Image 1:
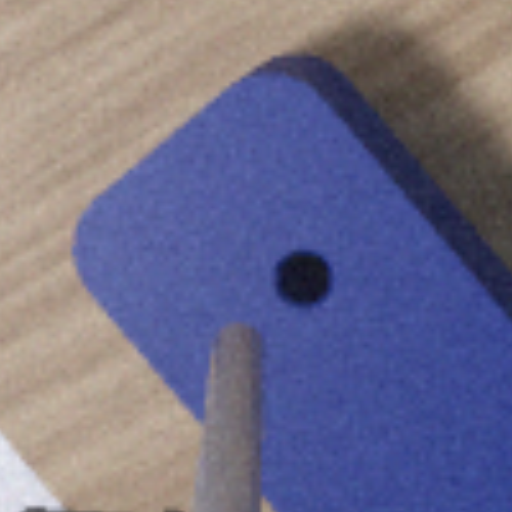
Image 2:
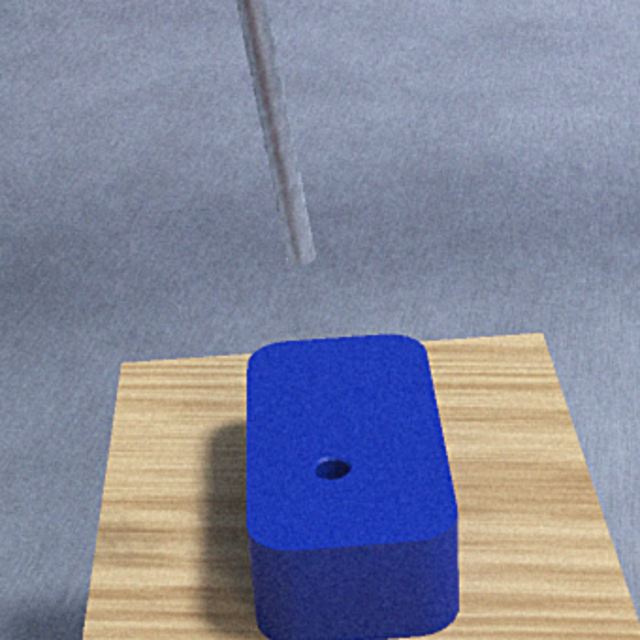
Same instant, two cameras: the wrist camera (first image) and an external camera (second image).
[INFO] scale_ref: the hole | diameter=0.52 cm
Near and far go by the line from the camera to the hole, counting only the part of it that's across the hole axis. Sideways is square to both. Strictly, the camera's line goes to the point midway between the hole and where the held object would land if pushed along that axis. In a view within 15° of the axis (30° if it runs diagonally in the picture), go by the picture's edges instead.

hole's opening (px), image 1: (303, 279)
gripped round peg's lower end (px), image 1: (238, 348)
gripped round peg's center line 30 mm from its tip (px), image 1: (228, 483)
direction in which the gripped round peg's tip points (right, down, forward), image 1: [0.05, -0.04, 1.00]
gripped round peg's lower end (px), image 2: (301, 259)
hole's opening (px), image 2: (332, 467)
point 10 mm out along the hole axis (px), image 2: (328, 413)
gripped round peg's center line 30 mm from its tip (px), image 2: (261, 51)
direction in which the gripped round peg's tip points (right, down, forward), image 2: [0.16, 0.91, 0.38]
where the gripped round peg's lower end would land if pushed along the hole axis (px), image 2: (316, 478)
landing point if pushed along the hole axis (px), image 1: (306, 245)
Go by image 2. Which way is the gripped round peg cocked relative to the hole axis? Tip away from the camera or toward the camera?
toward
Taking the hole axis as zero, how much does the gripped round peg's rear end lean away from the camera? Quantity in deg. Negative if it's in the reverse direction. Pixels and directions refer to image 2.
6
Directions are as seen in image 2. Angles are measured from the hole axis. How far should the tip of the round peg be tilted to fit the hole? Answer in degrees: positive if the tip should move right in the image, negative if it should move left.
-6°
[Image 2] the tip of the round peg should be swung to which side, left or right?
left
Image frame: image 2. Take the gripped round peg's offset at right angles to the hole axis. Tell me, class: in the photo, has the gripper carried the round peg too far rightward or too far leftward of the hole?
It has carried it too far leftward.
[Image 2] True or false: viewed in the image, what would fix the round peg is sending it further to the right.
True
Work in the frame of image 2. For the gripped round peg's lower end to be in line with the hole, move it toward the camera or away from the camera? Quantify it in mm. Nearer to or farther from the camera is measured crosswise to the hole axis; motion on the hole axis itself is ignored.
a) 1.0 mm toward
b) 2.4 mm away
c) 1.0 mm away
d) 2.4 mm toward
b
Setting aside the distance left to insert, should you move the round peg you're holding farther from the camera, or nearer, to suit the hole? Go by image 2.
Farther
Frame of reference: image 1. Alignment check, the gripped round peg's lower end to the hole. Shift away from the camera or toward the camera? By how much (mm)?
away, 3.0 mm
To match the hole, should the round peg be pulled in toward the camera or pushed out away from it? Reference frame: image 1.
Pushed out
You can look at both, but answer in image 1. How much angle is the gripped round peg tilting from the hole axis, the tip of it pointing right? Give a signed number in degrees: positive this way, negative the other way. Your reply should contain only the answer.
-8
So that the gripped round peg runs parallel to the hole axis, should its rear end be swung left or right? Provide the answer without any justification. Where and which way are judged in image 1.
left
